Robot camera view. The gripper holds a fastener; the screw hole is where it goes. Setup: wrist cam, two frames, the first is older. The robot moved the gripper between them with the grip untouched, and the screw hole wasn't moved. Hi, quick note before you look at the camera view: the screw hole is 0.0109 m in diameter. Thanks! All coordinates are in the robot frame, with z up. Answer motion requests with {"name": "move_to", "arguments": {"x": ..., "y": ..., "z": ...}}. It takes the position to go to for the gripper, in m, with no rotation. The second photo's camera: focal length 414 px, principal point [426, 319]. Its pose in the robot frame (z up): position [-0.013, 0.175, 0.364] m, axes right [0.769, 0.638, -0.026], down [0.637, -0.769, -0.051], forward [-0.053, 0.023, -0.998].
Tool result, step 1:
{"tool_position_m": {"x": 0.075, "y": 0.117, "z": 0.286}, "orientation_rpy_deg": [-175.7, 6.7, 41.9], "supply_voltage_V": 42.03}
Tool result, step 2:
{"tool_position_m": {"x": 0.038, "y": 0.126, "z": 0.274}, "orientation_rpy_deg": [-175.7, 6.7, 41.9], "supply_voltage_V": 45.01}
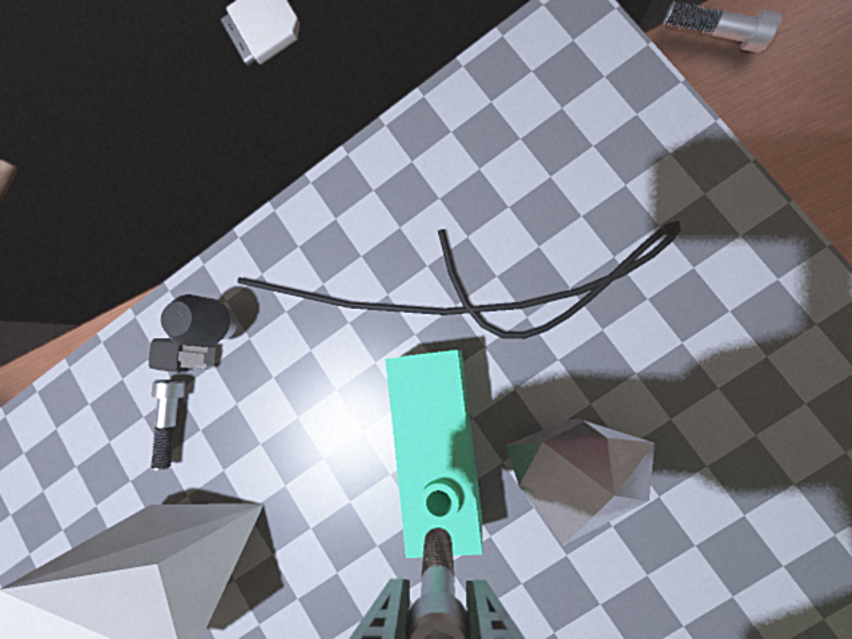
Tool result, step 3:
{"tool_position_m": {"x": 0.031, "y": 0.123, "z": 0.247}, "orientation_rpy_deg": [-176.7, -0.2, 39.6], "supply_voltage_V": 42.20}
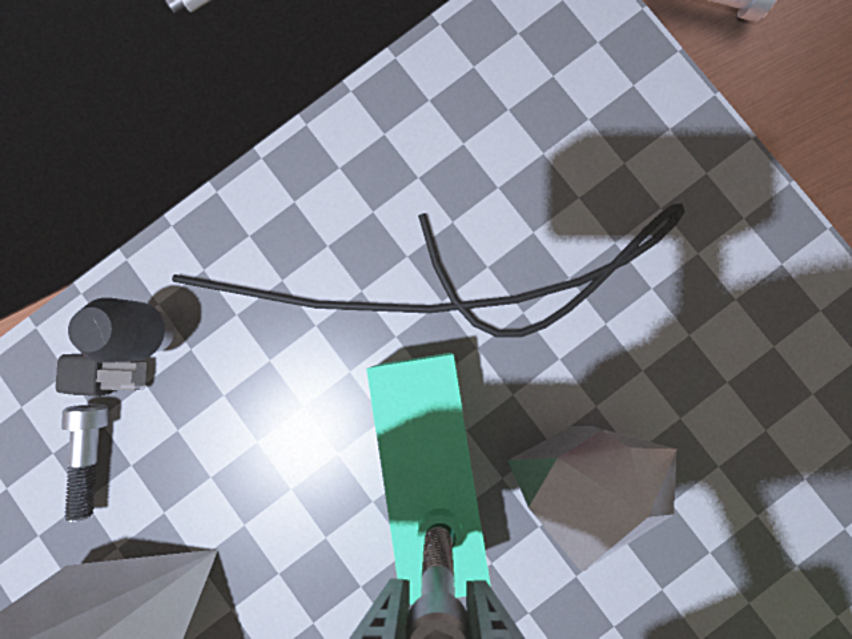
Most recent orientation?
[-176.7, -0.2, 39.6]

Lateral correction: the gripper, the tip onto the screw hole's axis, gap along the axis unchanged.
{"name": "move_to", "arguments": {"x": 0.032, "y": 0.123, "z": 0.247}}
